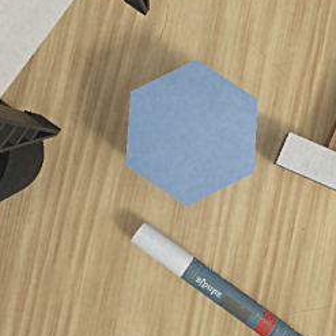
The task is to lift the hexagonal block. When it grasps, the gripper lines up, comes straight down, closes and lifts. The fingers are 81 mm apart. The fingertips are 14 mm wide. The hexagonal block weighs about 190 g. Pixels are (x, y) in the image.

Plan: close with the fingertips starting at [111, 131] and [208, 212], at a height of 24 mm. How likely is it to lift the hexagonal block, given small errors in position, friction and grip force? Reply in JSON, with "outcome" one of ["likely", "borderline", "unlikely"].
{"outcome": "borderline"}
